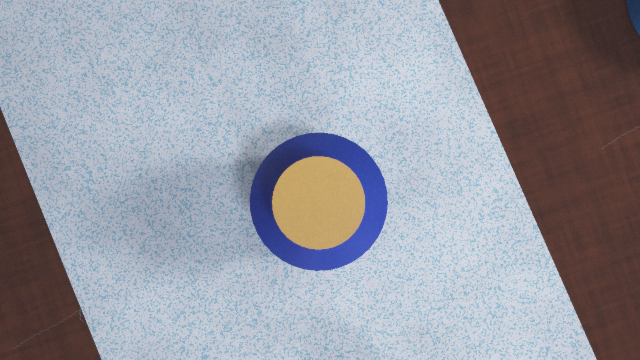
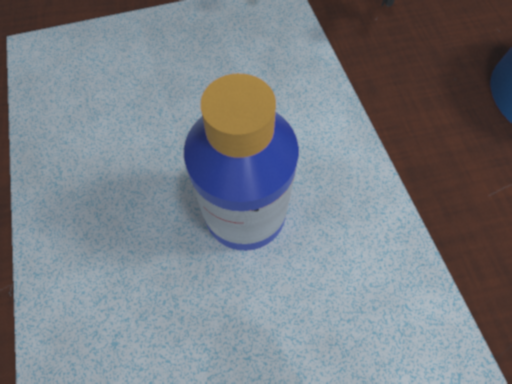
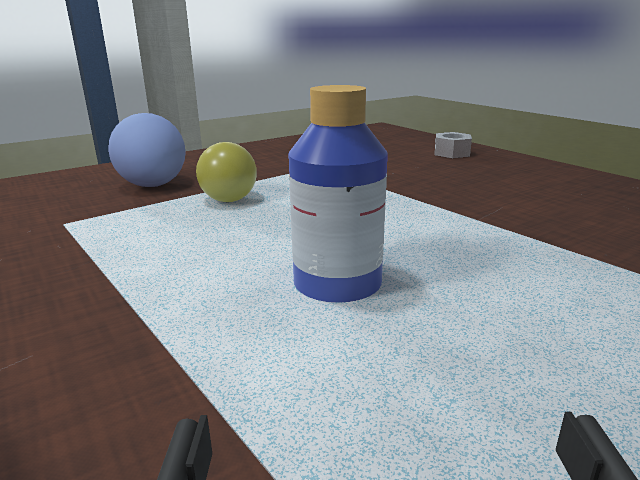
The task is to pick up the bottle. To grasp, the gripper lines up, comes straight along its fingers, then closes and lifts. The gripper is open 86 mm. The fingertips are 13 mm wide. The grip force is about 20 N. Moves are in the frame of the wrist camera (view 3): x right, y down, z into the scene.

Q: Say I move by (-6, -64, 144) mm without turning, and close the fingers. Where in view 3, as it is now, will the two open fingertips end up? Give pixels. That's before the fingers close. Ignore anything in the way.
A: (258, 209) and (417, 207)

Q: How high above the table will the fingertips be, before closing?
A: 47 mm

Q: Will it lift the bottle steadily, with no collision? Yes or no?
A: Yes

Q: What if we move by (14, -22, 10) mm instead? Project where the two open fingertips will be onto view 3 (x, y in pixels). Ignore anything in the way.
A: (271, 335) and (593, 332)
